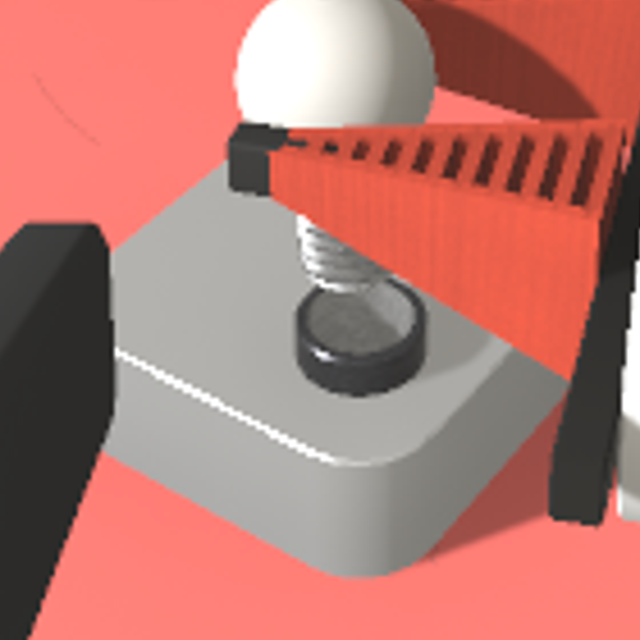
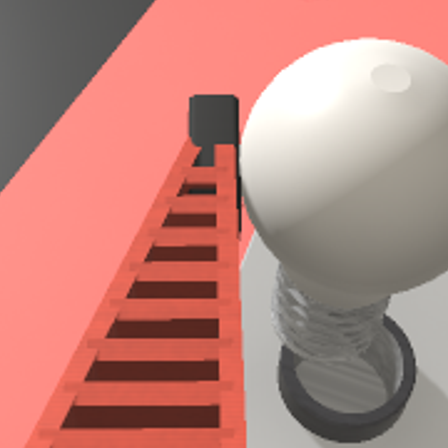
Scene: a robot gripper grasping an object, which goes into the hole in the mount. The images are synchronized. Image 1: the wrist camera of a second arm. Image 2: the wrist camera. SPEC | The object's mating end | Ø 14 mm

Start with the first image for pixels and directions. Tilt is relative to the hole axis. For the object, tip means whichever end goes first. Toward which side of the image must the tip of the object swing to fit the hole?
Left
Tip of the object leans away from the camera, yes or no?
No
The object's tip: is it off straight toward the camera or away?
Toward, by 4°.
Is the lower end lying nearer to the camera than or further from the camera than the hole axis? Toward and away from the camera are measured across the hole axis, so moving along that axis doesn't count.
nearer
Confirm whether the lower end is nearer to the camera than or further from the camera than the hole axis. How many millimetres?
nearer, 4.7 mm
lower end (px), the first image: (352, 263)
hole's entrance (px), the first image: (361, 316)
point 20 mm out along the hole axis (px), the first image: (360, 206)
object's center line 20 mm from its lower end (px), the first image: (341, 141)
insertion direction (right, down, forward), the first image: [-0.04, 0.86, 0.51]
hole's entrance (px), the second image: (348, 360)
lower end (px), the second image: (323, 317)
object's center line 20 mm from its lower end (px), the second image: (349, 224)
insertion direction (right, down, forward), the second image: [0.01, 0.59, 0.81]
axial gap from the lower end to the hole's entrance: 13.9 mm
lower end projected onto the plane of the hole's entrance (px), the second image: (313, 361)
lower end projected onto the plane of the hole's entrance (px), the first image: (352, 339)
